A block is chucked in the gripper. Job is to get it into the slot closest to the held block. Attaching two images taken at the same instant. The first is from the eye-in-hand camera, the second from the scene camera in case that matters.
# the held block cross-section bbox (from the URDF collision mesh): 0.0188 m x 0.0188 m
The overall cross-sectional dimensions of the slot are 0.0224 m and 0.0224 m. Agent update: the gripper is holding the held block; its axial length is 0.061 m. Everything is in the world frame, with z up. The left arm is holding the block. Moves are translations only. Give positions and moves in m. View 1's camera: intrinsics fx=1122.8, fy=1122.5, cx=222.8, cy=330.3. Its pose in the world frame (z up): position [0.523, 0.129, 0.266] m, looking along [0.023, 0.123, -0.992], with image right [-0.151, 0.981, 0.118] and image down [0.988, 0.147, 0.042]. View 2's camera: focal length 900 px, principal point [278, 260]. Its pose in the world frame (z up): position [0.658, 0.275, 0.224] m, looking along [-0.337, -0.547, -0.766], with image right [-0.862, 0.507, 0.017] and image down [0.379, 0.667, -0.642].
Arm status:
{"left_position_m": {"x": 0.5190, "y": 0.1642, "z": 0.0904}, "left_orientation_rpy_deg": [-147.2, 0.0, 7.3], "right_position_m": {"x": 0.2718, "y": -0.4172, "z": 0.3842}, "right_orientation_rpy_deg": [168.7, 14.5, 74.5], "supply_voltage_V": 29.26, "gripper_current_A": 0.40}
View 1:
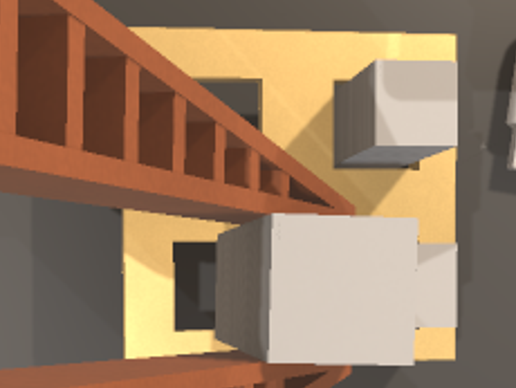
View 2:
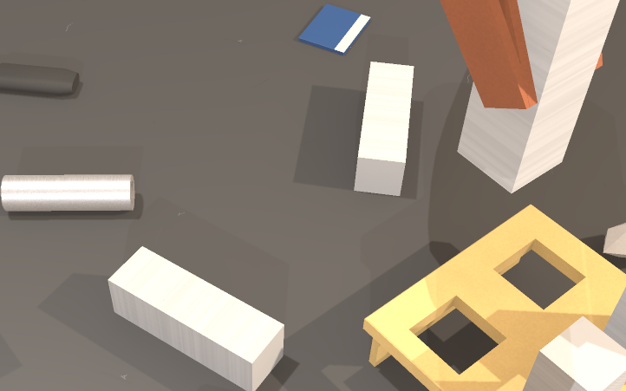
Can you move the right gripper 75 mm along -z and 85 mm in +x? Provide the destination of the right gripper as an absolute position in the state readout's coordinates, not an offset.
{"x": 0.3568, "y": -0.4172, "z": 0.3092}
